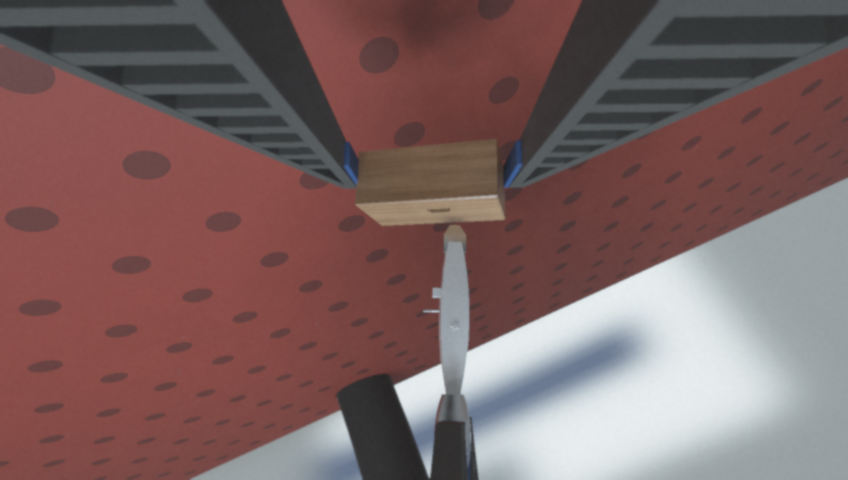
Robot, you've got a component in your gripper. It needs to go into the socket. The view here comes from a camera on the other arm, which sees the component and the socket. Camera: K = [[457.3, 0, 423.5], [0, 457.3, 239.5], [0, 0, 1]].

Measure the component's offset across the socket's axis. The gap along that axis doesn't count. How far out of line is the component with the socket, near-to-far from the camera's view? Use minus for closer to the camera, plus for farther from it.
+7 mm
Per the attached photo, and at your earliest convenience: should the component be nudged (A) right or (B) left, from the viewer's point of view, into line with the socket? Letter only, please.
B
